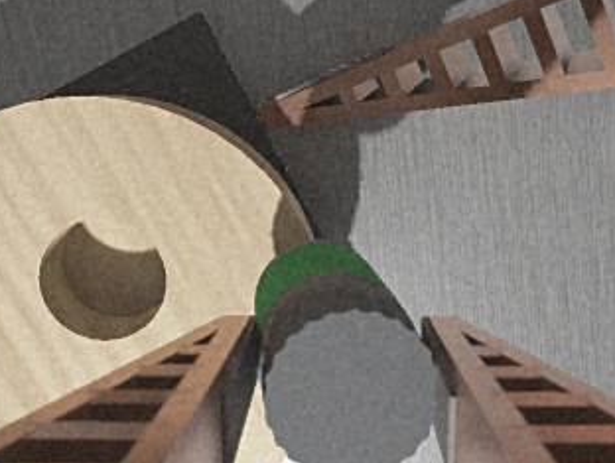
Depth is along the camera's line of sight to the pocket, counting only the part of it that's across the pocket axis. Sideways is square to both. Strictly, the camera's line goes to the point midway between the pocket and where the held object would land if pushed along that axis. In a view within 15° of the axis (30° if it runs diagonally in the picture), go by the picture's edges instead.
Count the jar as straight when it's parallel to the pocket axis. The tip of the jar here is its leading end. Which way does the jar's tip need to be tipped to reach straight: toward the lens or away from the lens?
Toward the lens, by 2°.
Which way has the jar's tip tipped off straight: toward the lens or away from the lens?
Away from the lens, by 2°.
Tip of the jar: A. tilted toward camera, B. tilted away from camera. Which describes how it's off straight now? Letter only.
B
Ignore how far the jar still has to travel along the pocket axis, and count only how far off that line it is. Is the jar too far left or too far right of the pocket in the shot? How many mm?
Right, 40.2 mm
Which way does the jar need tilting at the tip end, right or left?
Right
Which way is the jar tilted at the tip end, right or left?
Left
